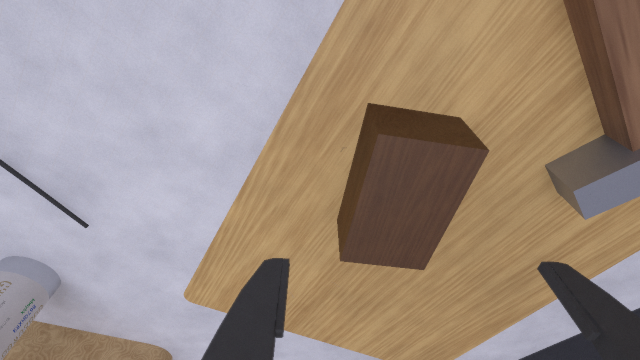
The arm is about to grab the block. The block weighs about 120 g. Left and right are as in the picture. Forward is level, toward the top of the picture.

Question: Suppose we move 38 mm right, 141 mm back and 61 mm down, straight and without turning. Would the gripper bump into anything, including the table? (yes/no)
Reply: no
